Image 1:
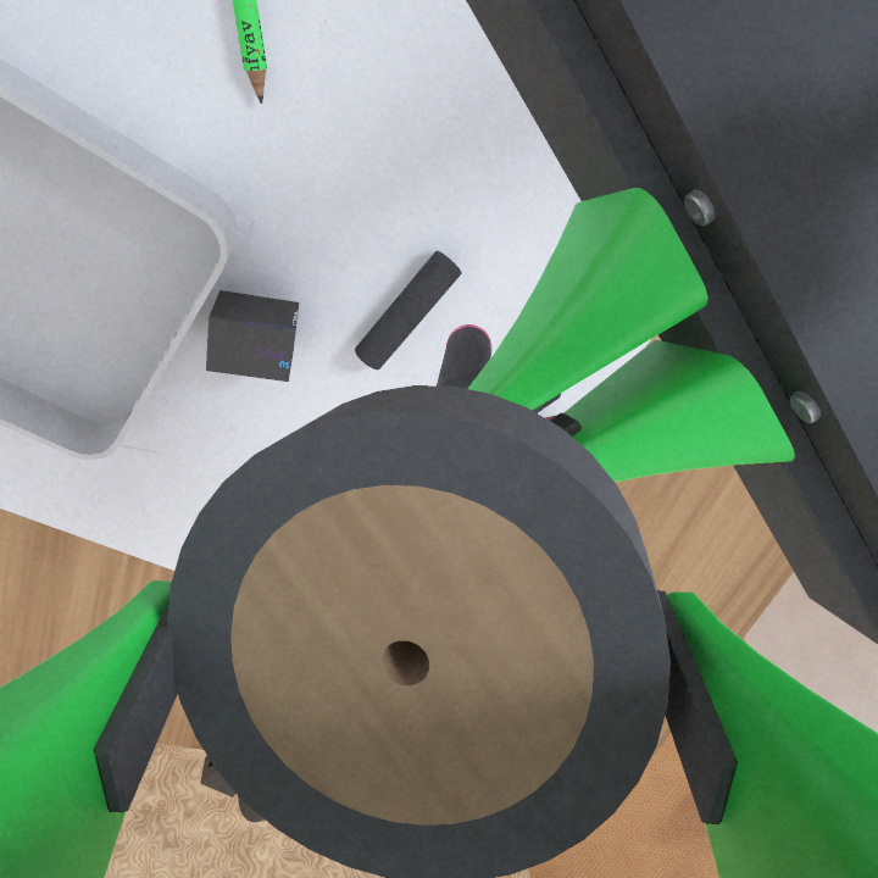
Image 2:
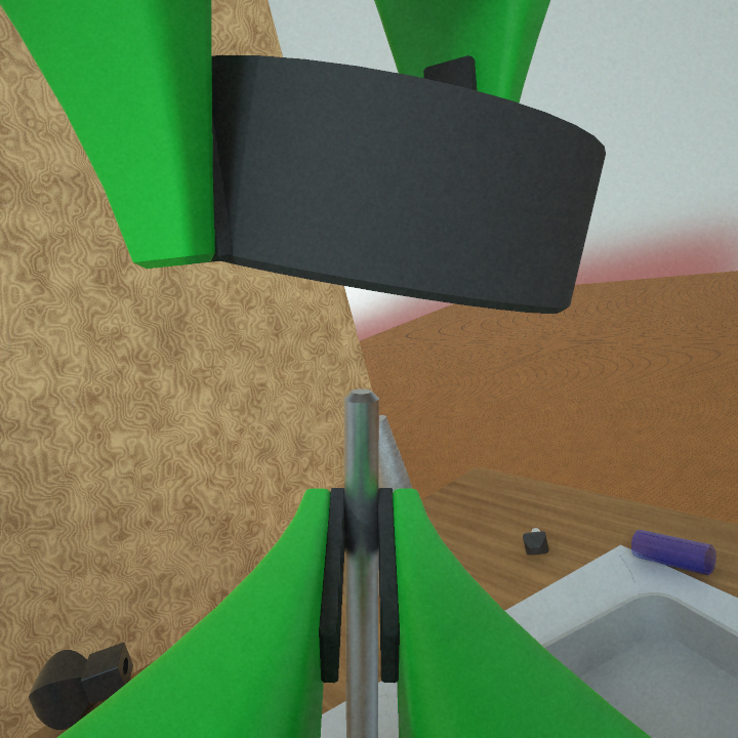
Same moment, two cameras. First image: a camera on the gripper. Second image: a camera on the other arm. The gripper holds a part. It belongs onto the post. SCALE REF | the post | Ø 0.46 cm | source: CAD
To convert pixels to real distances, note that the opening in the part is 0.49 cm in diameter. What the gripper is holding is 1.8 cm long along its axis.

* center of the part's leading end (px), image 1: (435, 591)
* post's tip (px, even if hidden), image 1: (443, 533)
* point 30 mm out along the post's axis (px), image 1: (425, 667)
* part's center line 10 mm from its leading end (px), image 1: (420, 627)
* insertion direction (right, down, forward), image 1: [0.07, -0.35, 0.93]
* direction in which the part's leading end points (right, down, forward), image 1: [0.16, -0.21, 0.96]
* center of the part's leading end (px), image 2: (361, 273)
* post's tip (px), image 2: (361, 391)
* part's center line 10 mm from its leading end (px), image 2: (375, 192)
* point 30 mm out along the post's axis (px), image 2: (360, 150)
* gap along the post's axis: 15.3 mm
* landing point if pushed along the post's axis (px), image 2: (361, 391)
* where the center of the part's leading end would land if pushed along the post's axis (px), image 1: (443, 532)
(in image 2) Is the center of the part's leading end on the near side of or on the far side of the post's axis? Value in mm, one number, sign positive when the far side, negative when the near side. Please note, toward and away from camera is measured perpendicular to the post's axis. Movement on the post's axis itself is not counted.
0.0
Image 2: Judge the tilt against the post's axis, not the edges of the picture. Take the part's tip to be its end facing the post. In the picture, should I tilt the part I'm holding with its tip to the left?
No
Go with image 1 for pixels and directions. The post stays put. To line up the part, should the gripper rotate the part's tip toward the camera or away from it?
Rotate the tip 7° toward the camera.
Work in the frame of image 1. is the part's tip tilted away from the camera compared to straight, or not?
yes
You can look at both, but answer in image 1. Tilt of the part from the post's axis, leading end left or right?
right
